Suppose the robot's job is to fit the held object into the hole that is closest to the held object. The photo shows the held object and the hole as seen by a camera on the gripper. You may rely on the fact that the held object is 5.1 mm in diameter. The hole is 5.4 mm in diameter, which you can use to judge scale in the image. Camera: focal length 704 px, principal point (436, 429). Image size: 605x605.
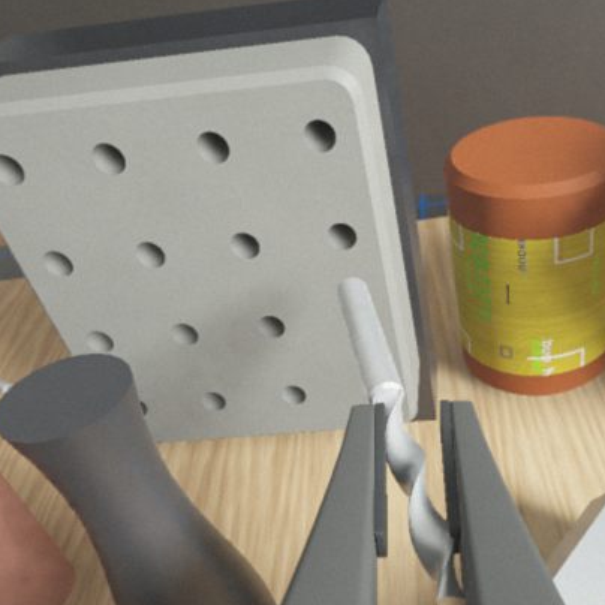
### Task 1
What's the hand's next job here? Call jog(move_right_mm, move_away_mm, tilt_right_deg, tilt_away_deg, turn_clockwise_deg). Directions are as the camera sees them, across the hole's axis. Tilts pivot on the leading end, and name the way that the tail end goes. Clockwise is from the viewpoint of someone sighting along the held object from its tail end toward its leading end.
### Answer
jog(-3.3, -0.6, -16, 2, 0)

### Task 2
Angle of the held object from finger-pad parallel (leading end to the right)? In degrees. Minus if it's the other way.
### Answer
-12
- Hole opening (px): (341, 236)
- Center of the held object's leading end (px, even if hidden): (351, 289)
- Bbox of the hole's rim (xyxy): [327, 222, 356, 250]
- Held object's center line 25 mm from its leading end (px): (383, 388)
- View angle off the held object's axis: 35 degrees
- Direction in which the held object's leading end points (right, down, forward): [-0.27, -0.70, 0.67]
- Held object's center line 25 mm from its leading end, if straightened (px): (333, 386)
